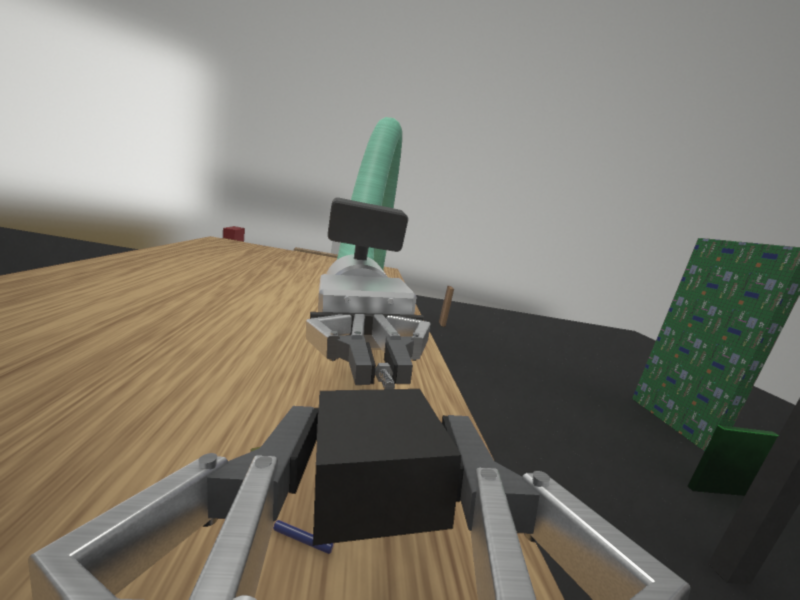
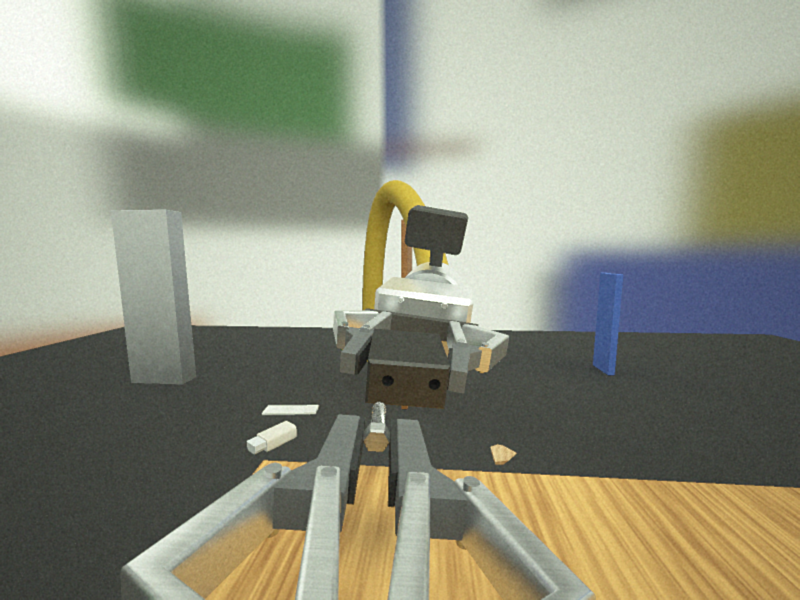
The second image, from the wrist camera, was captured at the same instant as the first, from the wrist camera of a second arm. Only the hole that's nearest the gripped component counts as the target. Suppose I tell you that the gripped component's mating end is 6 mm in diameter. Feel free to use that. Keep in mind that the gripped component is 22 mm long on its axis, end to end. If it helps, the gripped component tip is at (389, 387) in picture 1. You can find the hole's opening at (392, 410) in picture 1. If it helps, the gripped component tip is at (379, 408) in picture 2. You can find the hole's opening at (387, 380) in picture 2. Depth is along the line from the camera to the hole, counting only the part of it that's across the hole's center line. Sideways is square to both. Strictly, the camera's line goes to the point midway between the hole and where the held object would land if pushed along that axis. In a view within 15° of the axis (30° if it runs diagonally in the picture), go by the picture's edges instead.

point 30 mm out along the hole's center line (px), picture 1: (381, 382)
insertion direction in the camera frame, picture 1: [0.21, 0.17, -0.96]
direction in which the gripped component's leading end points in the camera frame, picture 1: [0.21, 0.17, -0.96]
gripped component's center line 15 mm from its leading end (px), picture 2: (377, 429)
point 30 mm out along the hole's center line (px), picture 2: (386, 415)
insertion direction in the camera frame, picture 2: [-0.01, -0.25, 0.97]
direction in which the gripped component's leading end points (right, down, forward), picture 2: [-0.01, -0.25, 0.97]
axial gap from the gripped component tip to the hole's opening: 24.5 mm
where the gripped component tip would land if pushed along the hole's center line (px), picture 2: (381, 381)
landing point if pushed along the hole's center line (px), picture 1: (399, 411)
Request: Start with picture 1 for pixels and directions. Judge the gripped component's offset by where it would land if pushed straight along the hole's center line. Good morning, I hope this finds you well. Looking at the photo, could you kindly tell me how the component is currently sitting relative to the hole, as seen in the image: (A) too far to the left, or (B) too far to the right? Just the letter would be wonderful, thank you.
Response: B
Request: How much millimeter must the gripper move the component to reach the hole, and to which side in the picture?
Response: 2.7 mm to the left
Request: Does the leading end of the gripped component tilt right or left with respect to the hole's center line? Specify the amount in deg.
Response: 0°
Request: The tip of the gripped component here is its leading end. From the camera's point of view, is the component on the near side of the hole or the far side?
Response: The far side.
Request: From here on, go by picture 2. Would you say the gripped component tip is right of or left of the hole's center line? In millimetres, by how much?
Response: 3.2 mm left
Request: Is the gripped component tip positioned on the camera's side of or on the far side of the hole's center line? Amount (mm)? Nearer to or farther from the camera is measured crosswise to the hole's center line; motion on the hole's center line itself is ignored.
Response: 0.3 mm to the far side
